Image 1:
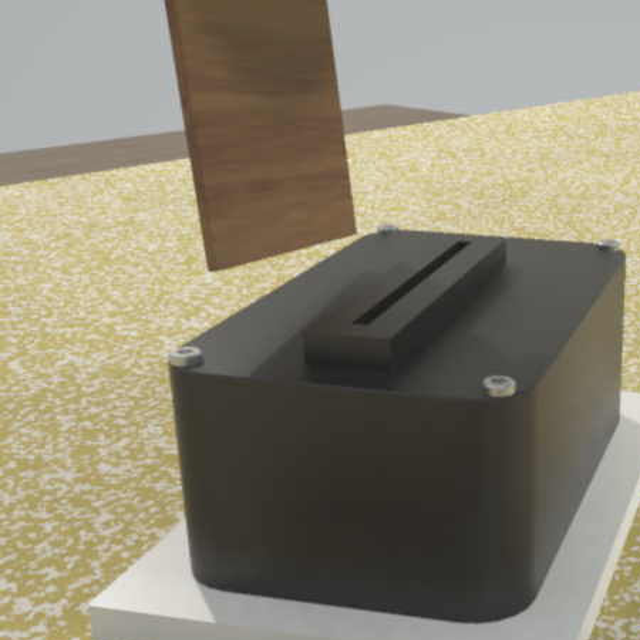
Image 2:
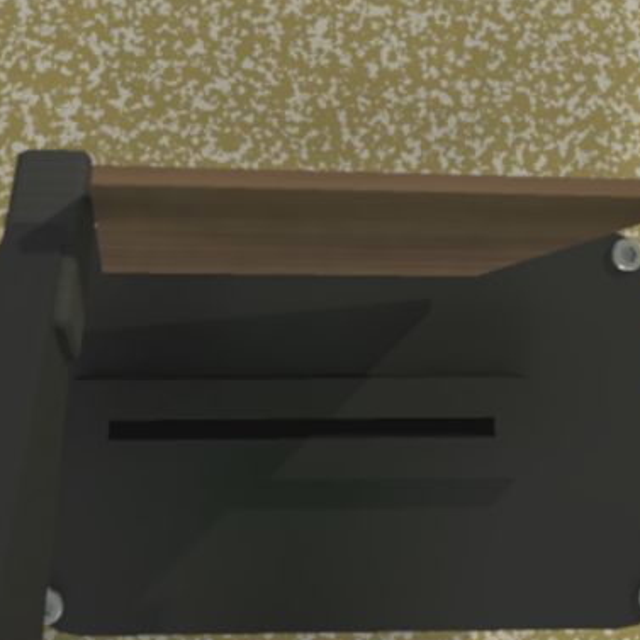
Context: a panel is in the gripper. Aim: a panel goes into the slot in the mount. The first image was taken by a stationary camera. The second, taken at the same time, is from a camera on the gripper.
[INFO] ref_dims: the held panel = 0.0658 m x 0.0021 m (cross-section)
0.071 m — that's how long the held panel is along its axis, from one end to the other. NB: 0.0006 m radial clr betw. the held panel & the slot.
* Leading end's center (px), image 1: [291, 251]
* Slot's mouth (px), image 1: [418, 277]
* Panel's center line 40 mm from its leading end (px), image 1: [263, 52]
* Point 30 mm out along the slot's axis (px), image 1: [414, 130]
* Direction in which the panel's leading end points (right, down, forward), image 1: [0.09, 0.97, 0.24]
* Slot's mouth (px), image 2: [302, 428]
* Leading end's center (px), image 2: [293, 268]
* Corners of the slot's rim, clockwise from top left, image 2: [108, 420], [494, 417], [495, 437], [108, 440]
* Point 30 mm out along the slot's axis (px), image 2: [318, 469]
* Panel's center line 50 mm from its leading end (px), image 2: [366, 218]
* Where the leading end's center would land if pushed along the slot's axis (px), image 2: [292, 267]
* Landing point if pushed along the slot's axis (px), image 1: [293, 270]
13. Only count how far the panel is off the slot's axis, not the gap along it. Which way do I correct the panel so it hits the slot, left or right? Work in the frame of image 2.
right
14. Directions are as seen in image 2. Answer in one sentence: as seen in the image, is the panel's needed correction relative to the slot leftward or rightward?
Its needed correction is rightward.
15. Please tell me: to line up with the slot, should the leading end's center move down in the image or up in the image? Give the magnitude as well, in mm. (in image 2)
Down, 27.2 mm
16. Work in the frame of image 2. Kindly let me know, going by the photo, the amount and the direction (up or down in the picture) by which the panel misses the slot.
Up, 27.2 mm
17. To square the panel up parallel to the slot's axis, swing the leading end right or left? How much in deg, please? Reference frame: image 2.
Right, 6.7 degrees
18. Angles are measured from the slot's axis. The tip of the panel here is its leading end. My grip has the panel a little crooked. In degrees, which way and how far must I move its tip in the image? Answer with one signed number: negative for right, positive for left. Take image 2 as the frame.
-6.7°
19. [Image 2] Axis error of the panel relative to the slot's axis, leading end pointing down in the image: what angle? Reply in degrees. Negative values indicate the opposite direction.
7.8
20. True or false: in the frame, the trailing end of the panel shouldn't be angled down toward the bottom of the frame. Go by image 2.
False
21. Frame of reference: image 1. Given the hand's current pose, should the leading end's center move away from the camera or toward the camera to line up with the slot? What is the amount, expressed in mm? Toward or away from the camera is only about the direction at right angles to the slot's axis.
Toward, 8.9 mm
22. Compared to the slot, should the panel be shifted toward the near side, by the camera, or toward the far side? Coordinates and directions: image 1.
Toward the near side, 8.9 mm.
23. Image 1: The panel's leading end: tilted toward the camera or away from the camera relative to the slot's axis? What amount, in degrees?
Toward, 9.2 degrees
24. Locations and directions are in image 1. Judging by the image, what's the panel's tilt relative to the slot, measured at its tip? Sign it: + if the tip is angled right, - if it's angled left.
4.7°
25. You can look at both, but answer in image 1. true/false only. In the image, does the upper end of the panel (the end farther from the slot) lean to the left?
true
